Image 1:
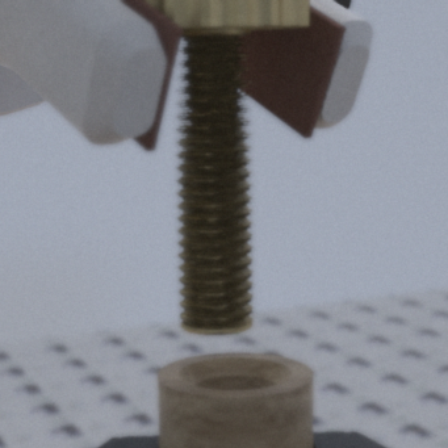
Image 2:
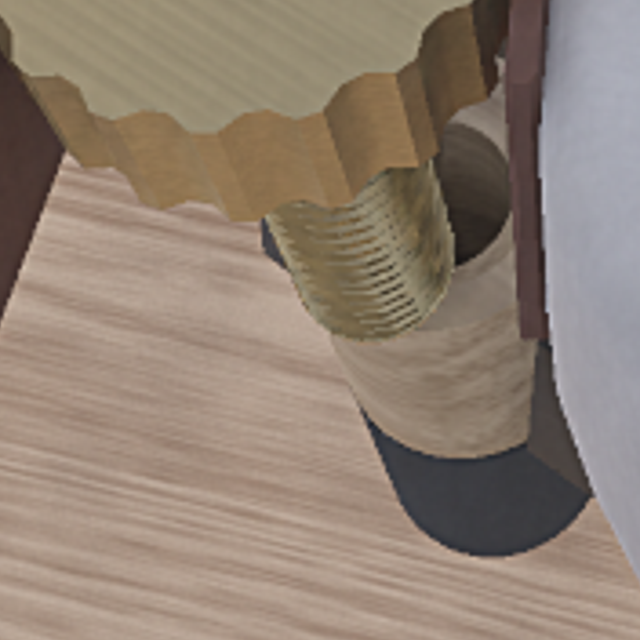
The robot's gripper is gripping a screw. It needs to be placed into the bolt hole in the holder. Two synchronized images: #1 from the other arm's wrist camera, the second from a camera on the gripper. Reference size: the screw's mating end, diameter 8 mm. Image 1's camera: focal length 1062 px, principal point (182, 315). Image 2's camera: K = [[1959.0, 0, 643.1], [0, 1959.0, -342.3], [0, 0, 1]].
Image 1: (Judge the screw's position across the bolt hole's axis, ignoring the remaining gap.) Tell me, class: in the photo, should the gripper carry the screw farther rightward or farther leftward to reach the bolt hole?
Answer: It should carry it farther rightward.

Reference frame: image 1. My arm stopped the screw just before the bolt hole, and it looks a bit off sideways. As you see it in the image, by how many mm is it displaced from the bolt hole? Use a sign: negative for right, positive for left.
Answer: +1.9 mm

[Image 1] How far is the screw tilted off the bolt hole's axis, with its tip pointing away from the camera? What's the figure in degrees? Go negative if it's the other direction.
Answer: 0

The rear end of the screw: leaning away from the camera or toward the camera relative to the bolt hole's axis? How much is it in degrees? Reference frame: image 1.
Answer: 0 deg

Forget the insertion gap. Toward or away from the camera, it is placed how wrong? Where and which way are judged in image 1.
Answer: Too far away from the camera

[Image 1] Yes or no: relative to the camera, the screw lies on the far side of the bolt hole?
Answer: Yes
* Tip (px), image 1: (216, 327)
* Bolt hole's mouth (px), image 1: (235, 373)
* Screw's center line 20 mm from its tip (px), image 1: (213, 133)
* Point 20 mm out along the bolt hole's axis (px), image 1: (232, 172)
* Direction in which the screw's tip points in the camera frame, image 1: [0.02, 0.97, 0.23]
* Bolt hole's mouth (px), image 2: (431, 182)
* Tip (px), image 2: (376, 267)
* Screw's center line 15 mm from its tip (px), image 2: (333, 141)
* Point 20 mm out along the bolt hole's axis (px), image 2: (386, 3)
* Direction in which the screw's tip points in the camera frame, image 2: [0.01, 0.61, 0.79]
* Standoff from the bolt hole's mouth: 3.3 mm
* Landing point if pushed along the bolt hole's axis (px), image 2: (384, 290)
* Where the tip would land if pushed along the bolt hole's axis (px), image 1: (216, 357)

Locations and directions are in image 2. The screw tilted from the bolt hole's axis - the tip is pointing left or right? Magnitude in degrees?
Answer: 0 deg
